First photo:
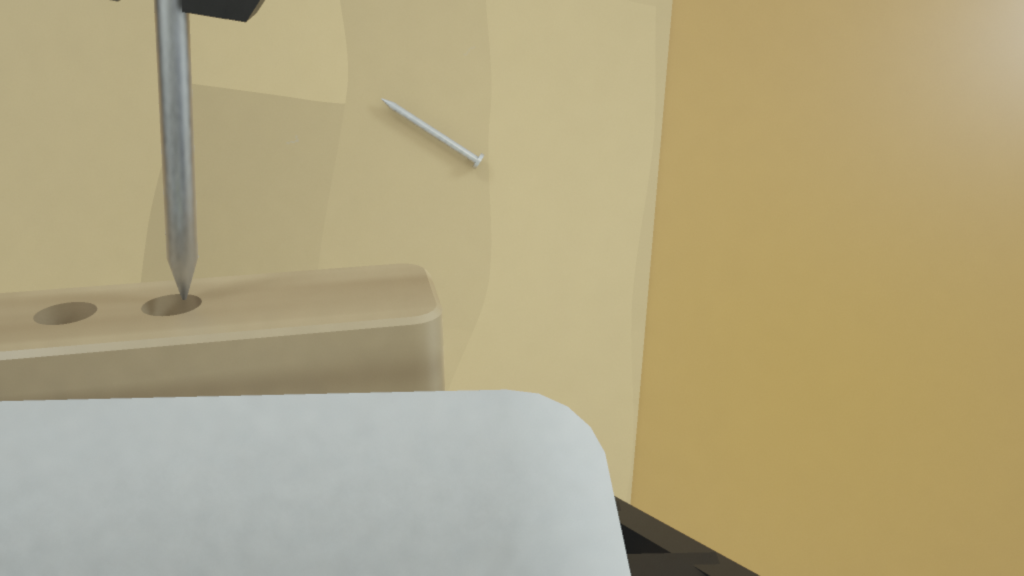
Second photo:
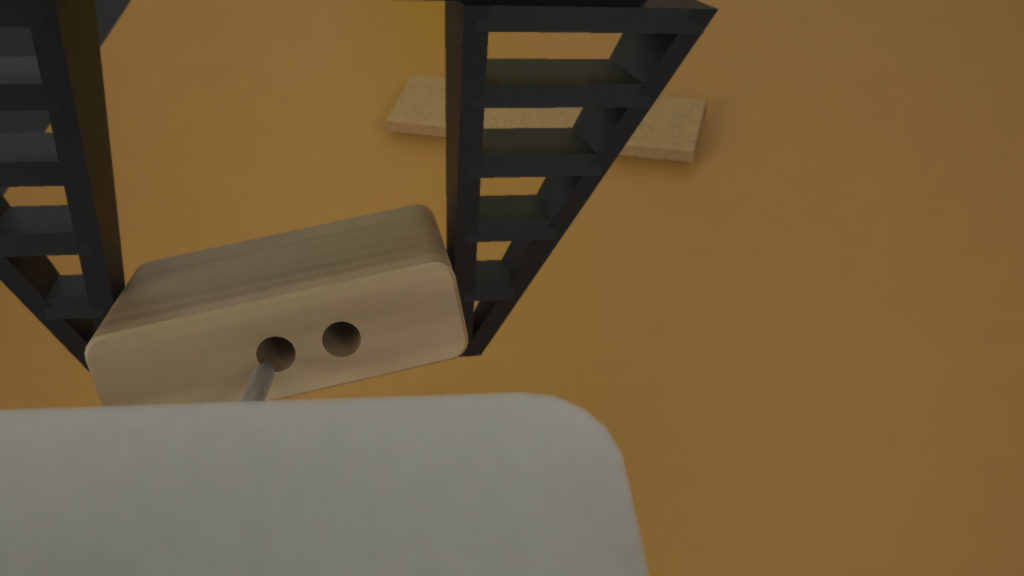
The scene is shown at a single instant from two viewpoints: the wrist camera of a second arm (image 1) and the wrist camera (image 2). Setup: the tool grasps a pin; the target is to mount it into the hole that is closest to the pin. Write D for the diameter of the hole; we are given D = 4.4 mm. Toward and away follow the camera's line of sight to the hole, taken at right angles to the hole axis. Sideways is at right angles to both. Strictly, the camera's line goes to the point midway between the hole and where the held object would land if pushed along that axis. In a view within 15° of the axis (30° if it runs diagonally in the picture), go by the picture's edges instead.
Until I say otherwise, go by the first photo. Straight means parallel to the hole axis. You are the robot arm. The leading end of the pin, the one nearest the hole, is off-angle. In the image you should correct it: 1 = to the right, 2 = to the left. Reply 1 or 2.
1

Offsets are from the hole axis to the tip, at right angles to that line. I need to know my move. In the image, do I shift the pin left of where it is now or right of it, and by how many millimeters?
Left of it, 1 mm
